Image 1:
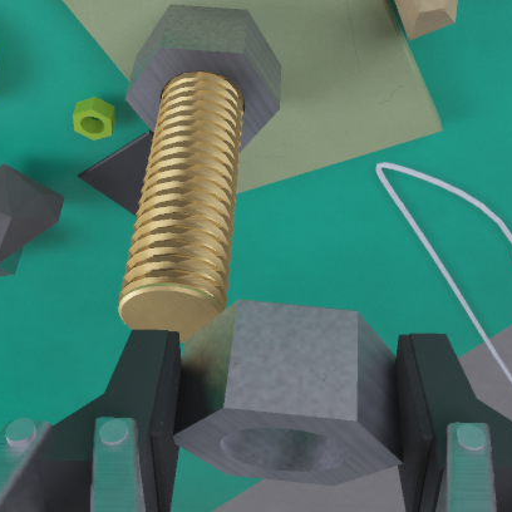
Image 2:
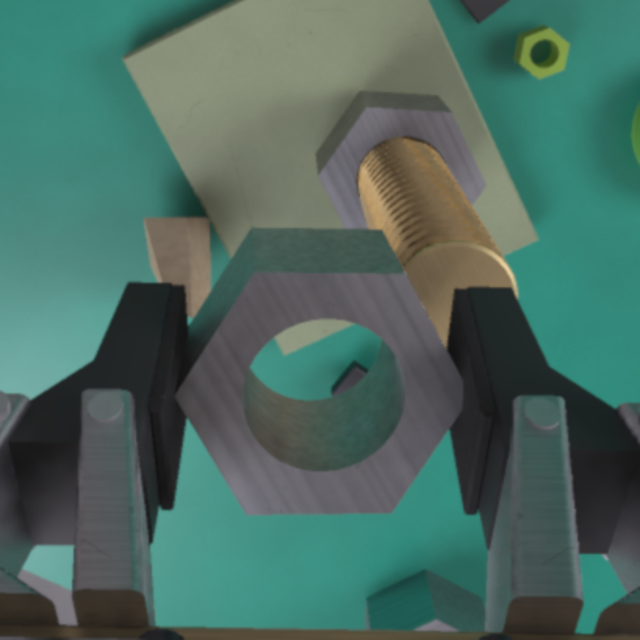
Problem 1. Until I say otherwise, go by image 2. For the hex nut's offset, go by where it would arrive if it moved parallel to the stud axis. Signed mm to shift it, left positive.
-26.0 mm
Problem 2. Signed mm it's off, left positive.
26.0 mm
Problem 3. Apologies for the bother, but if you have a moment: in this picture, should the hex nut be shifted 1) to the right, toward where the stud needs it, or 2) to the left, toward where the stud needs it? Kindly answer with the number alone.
1
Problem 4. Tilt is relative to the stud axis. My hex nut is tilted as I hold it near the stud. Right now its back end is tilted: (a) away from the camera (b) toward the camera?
b
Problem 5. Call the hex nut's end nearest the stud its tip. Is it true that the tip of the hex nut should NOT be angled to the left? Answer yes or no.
yes
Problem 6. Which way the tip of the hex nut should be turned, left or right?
It should be turned to the right.
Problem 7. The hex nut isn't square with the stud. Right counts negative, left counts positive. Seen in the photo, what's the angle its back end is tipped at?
-4°
